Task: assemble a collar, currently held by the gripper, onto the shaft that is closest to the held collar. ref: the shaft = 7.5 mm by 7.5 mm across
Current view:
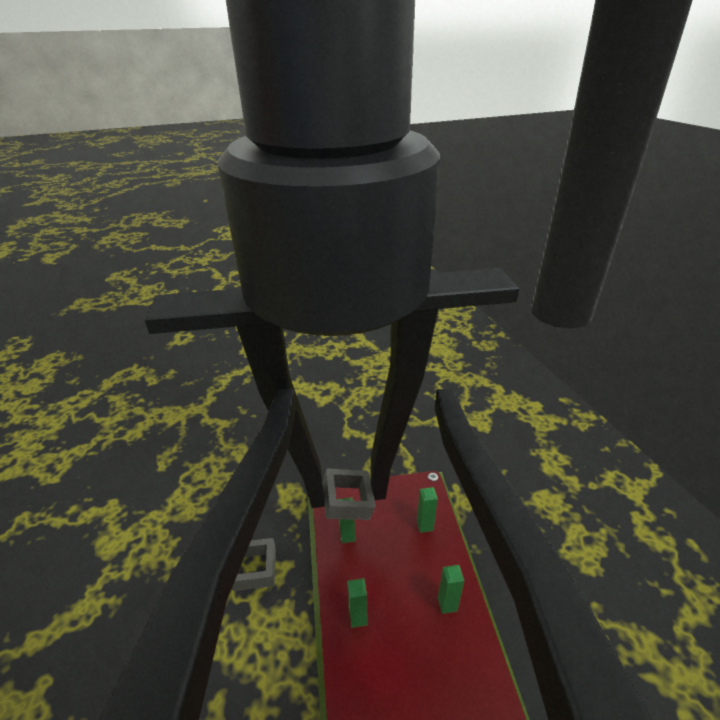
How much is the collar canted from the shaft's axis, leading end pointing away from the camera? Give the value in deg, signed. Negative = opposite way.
-1

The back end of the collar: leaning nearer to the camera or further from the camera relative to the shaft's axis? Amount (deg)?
further, 1°

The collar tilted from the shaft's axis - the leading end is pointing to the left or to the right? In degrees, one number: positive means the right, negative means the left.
-15

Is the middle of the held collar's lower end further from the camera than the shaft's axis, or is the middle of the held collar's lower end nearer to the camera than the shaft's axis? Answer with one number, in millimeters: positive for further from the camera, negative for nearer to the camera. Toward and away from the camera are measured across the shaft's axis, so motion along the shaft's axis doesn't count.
-3.6

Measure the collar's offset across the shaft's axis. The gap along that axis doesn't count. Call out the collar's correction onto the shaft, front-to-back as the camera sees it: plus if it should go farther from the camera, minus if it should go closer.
+3.6 mm
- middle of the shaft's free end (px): (345, 502)
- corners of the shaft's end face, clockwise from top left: (340, 499), (349, 498), (351, 506), (341, 507)
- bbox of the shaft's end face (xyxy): [340, 498, 351, 507]
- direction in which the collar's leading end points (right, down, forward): [-0.23, 0.80, 0.55]
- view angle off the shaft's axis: 36°
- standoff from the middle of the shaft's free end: 6.9 mm
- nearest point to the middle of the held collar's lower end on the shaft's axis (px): (345, 494)
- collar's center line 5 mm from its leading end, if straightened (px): (345, 493)
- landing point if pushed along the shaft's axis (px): (346, 509)
